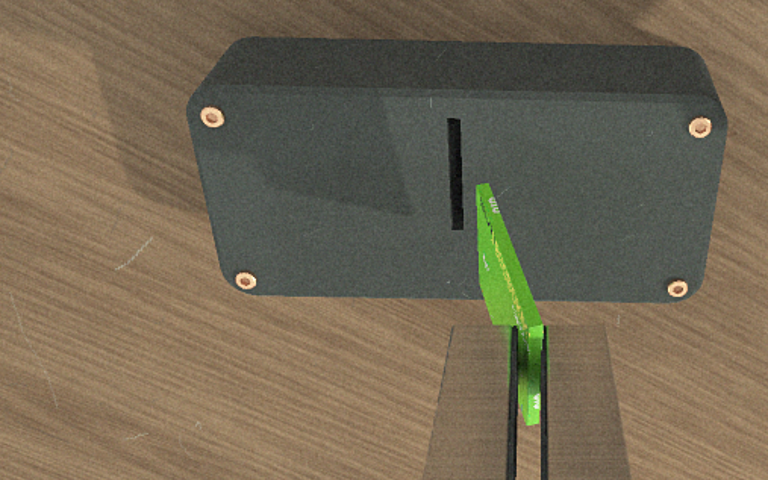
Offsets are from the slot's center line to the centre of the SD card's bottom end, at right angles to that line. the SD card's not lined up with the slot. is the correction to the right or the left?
to the left
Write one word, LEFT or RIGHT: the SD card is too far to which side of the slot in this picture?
RIGHT
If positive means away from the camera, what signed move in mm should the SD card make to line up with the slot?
-1 mm
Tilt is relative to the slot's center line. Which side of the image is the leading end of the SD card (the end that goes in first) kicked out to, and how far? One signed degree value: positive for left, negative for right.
18°
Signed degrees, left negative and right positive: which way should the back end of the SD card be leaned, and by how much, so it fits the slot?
-18°
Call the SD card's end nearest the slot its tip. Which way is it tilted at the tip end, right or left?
left
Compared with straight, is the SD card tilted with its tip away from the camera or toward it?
It's tilted with its tip toward the camera.
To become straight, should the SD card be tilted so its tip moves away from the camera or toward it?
It should be tilted so its tip moves away from the camera.
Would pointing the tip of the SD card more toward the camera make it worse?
Yes
